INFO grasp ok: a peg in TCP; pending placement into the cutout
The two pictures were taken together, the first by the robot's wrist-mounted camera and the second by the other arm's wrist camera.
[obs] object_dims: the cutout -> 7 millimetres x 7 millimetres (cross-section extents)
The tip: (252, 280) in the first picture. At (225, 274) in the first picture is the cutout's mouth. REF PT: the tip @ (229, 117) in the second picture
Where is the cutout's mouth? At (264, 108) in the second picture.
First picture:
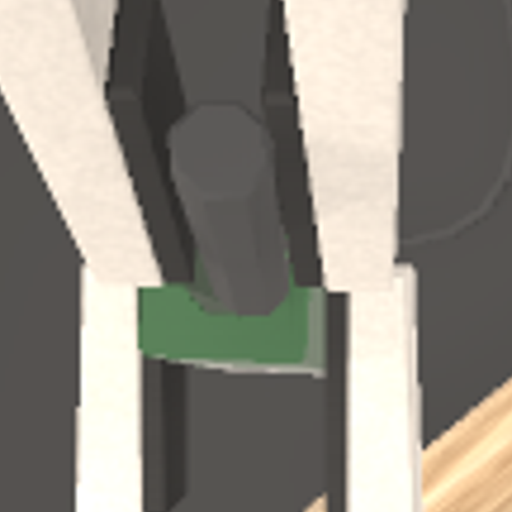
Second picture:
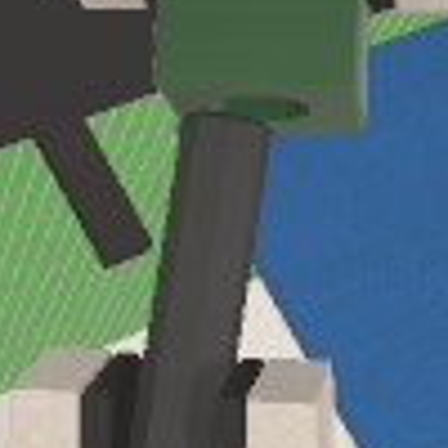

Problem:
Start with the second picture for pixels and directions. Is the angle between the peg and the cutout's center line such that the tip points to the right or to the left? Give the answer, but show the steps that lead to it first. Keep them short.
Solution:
Tip at (229, 117)
20 mm back along its center line: (188, 368)
If it were straight, that would be at (216, 369)
The difference has a component of 27.8 px to the left
At about 13.13 px/mm, that's 27.8 / 13.13 = 2.1 mm
Its rear end leans asin(2.1 / 20) = 6° that way, so its tip points to the right
=> Right

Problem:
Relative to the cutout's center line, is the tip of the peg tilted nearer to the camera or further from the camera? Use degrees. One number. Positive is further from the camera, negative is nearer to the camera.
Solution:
-8
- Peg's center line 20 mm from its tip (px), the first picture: (239, 228)
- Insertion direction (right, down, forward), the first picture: [0.02, -0.01, 1.00]
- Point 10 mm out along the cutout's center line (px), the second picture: (258, 231)
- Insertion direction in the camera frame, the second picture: [0.00, -0.97, 0.25]
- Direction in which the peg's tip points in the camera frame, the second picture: [0.13, -0.98, 0.13]
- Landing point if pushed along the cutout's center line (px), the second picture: (229, 106)
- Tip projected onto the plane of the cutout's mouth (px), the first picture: (254, 281)
